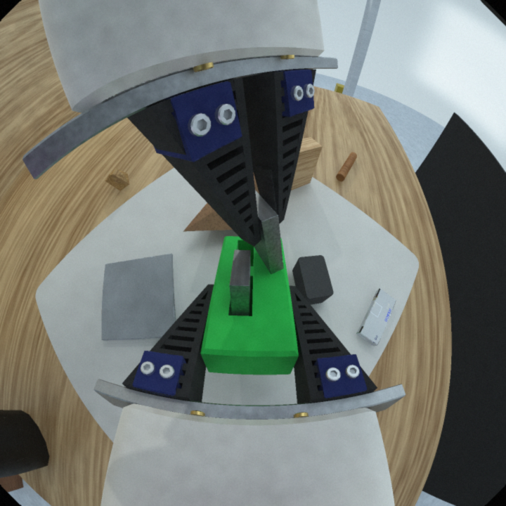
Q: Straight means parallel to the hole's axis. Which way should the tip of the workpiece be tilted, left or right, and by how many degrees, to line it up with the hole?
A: Left, 10 degrees
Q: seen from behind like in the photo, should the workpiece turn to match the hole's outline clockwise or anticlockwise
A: clockwise
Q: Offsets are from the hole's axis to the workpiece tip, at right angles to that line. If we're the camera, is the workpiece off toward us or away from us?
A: toward us
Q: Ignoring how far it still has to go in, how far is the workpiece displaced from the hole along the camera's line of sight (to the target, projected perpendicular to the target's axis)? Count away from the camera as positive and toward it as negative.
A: -7.7 mm
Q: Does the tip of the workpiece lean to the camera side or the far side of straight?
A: It leans to the far side, by 13°.
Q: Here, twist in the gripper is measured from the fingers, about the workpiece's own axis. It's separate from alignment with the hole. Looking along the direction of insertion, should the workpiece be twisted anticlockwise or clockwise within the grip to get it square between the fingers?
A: anticlockwise
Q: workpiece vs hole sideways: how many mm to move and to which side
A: 13.6 mm, left
